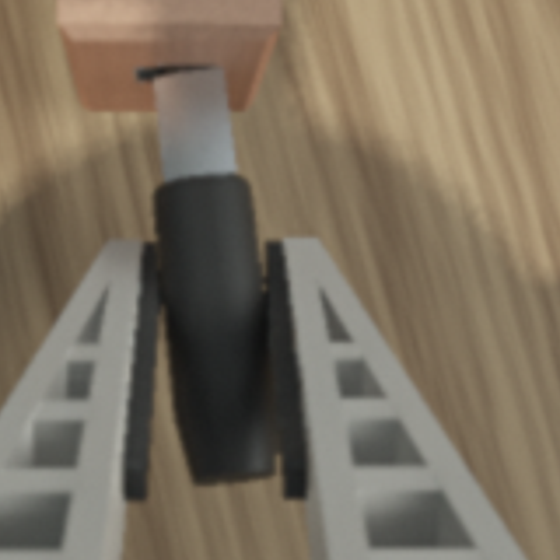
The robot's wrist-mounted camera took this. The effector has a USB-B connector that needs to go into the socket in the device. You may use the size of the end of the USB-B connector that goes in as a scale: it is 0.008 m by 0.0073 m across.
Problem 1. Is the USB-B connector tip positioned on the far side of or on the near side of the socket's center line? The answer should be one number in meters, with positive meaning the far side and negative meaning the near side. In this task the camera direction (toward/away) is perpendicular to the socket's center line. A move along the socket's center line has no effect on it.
-0.001

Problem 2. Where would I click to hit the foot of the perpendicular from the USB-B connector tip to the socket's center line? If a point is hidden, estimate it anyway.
[174, 86]

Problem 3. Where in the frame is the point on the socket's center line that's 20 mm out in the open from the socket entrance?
[174, 261]

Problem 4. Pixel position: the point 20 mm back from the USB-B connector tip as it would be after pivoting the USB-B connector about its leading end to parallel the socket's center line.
[189, 273]

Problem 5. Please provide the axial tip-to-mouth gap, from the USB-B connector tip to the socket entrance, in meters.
0.001

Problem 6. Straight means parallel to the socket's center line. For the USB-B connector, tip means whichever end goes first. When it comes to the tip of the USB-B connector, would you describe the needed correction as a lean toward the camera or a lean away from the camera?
Toward

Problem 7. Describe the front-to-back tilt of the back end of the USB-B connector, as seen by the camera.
Leaning toward the camera

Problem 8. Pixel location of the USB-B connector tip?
[189, 84]

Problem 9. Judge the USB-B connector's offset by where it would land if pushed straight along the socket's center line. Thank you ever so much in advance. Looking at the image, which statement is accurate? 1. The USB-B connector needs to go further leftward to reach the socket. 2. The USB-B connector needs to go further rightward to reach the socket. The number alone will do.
1

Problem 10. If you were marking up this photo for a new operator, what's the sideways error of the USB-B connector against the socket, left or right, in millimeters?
Right, 2 mm

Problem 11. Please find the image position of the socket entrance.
[174, 74]

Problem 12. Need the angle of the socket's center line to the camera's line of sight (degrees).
77.3

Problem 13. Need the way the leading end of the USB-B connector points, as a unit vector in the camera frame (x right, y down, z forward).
[-0.11, -0.93, 0.36]

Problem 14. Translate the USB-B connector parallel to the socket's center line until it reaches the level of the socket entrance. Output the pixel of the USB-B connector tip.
[189, 73]

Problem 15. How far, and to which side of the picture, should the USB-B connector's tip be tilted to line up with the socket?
5.6° to the right

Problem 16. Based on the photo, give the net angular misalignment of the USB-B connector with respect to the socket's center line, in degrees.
12.9
